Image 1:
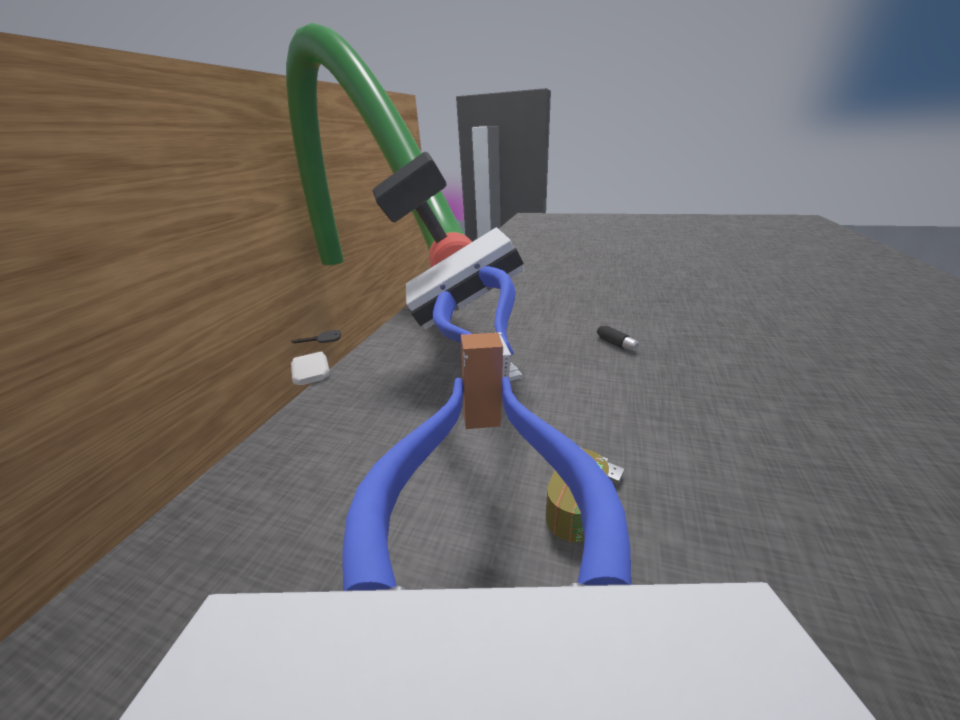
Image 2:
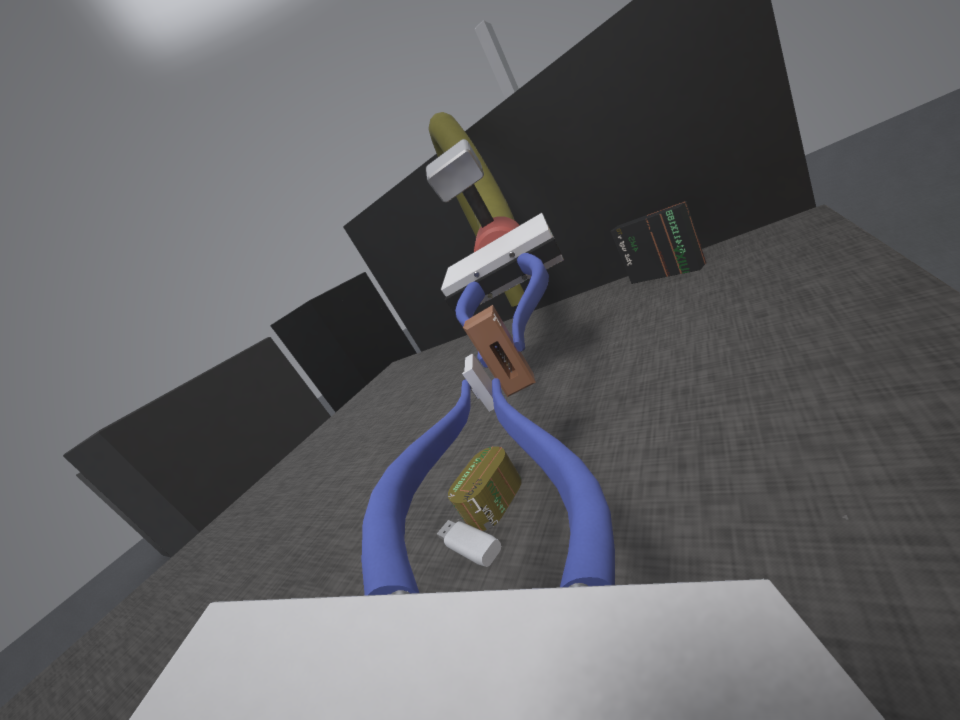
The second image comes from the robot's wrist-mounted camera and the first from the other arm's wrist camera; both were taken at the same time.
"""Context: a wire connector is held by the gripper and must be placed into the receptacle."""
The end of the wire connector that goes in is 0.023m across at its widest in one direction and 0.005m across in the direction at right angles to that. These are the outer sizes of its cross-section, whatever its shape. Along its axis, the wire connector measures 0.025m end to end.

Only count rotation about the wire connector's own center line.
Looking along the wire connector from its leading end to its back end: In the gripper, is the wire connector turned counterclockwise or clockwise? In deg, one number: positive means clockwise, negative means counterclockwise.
30

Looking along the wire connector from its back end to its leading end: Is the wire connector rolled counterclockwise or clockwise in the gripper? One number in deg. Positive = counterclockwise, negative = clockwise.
30

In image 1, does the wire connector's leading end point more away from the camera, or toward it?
toward

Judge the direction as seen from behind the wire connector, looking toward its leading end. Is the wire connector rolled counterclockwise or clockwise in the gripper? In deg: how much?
counterclockwise, 30°

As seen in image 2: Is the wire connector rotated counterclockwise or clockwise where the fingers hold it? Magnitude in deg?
counterclockwise, 30°
